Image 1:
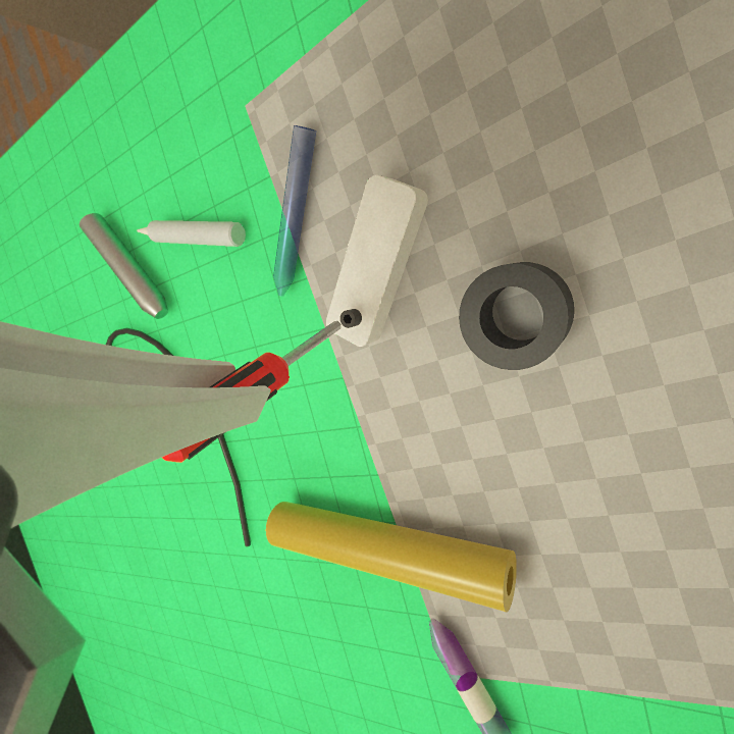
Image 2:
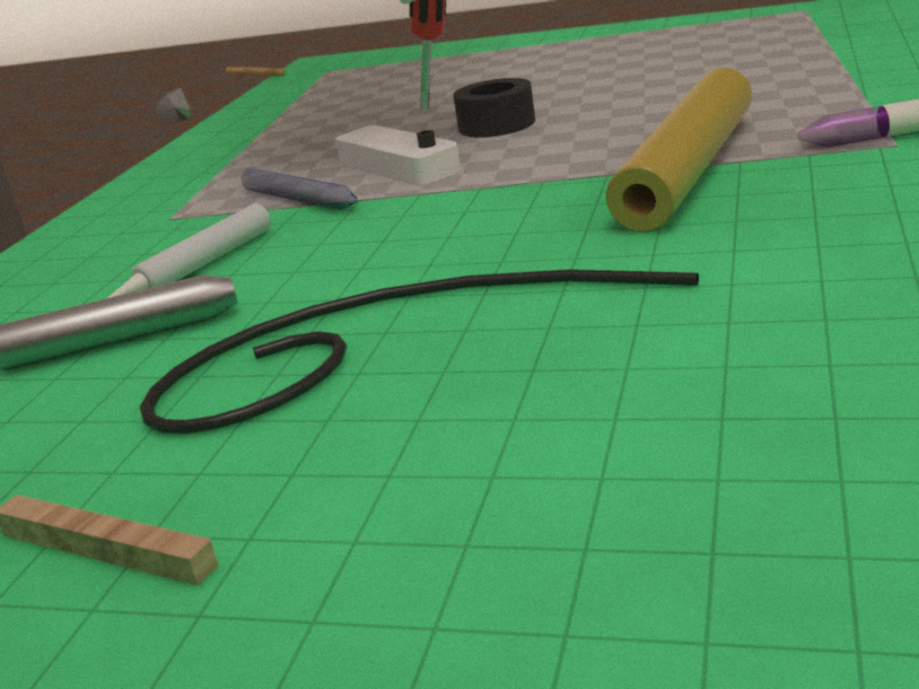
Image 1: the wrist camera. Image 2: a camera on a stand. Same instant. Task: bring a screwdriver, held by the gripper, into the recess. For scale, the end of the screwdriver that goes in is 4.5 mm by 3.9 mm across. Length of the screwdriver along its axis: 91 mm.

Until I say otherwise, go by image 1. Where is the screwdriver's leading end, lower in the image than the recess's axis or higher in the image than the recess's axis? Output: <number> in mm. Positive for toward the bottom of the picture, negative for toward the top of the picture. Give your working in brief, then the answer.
Leading end at (338,324), recess at (347,319)
Gap along the axis ≈ 11.1 mm
Pushed straight in, it lands at (351,321)
Its miss has a component of 2.7 px toward the bottom of the picture
Scale that way ≈ 2.15 px/mm
Offset = 2.7 / 2.15 = 1.3 mm
=> 1.3
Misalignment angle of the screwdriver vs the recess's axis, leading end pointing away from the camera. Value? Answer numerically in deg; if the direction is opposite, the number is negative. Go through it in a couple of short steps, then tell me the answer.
If it were straight, the screwdriver would be seen about 35° from end-on
It's seen about 49° from end-on
Its rear end leans 49 - 35 = 14° further from the camera, so its leading end points nearer to the camera
=> -14
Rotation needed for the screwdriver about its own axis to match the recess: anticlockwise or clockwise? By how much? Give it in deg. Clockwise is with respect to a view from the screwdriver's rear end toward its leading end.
Hard to tell from this view: probably between 21° clockwise and 9° anticlockwise. A closer look or another angle would help.
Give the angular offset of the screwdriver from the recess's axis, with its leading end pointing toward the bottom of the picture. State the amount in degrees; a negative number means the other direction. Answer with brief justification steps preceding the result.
Leading end at (338,324)
30 mm back along its center line: (292,356)
If it were straight, that would be at (296,335)
The difference has a component of 19.6 px toward the bottom of the picture
At about 2.52 px/mm, that's 19.6 / 2.52 = 7.8 mm
Its rear end leans asin(7.8 / 30) = 15° that way, so its leading end points toward the top of the picture
=> -15
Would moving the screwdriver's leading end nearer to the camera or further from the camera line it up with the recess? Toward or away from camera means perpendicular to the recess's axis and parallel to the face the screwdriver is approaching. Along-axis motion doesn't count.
further
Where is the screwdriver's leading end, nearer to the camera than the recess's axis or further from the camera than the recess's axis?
nearer
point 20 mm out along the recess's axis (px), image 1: (322,325)
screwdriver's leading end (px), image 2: (424,108)
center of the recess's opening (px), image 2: (425,132)
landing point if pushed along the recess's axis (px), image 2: (428,131)
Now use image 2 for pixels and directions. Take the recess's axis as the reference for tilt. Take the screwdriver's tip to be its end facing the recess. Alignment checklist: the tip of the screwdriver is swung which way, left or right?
left
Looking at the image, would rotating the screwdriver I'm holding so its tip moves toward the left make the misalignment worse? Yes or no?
Yes
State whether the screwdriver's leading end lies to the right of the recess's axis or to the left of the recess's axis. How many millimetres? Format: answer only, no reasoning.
right, 1.7 mm
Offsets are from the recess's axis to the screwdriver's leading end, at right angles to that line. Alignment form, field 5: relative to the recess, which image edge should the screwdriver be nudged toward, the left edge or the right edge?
Left edge
